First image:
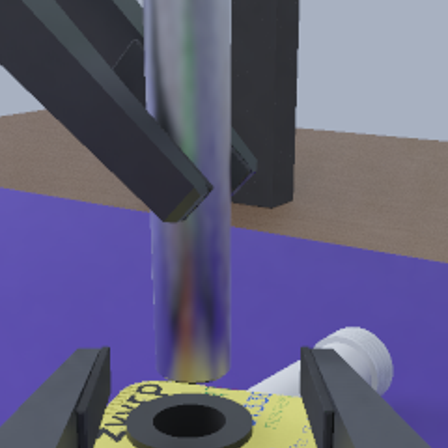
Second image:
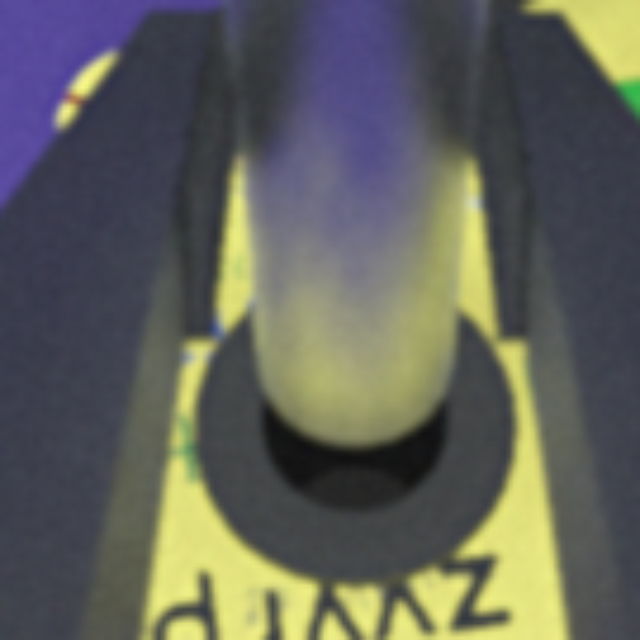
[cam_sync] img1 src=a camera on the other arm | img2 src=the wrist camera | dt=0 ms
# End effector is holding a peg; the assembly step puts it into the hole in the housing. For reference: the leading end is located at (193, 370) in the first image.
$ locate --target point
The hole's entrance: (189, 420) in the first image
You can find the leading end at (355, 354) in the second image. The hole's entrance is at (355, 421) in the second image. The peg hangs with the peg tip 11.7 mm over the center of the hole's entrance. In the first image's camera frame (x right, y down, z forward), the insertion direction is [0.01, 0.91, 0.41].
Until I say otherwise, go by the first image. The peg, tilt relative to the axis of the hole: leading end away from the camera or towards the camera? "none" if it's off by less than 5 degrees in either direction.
none
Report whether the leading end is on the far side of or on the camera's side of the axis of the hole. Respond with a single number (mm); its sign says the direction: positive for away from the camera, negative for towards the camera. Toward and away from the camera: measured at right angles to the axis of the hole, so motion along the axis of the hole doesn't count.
-1
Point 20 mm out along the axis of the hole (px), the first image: (187, 330)
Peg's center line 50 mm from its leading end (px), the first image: (188, 112)
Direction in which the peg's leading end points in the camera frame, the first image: [0.01, 0.91, 0.41]
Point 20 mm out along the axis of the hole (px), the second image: (354, 327)
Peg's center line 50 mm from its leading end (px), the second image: (355, 38)
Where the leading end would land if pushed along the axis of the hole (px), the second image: (355, 408)
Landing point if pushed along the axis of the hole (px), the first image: (194, 421)
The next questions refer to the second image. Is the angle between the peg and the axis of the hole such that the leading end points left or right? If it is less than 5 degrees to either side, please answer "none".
none
